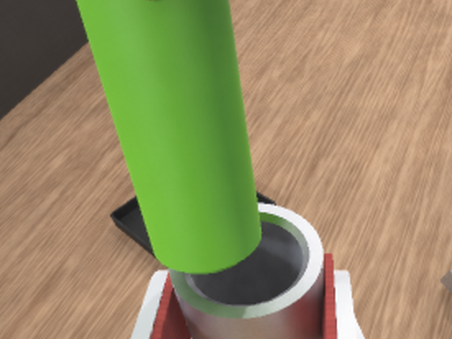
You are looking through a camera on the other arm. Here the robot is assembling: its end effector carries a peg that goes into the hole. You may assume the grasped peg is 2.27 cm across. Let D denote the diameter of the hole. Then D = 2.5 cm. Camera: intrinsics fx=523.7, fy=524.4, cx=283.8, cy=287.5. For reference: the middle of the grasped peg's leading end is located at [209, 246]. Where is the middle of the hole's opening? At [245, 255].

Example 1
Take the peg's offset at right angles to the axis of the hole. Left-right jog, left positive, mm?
-7 mm
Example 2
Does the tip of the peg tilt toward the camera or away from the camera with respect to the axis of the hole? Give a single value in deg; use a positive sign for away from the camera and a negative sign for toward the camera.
-11.2
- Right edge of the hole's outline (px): [301, 244]
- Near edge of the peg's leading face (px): [214, 272]
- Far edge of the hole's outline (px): [236, 217]
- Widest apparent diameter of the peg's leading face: 89 px
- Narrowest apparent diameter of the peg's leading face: 50 px
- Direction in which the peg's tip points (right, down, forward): [0.09, 0.76, 0.64]
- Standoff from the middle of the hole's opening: 4 mm
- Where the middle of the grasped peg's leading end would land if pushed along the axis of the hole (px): [212, 259]
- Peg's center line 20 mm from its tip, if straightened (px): [190, 170]
